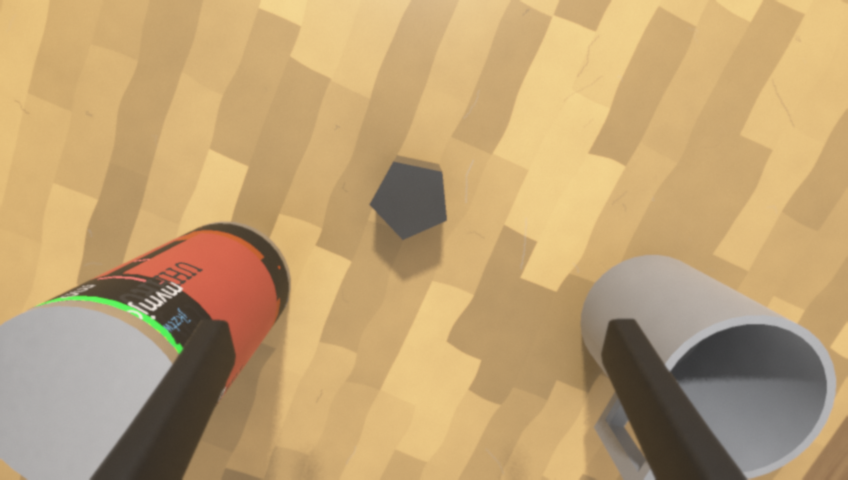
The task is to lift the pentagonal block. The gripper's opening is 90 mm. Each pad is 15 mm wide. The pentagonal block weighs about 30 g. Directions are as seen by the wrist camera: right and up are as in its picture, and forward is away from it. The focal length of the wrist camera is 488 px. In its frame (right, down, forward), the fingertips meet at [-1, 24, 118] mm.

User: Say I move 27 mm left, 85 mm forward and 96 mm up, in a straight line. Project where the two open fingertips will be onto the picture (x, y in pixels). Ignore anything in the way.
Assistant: [248, 67] and [464, 67]

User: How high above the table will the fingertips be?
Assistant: 41 mm

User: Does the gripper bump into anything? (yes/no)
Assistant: no
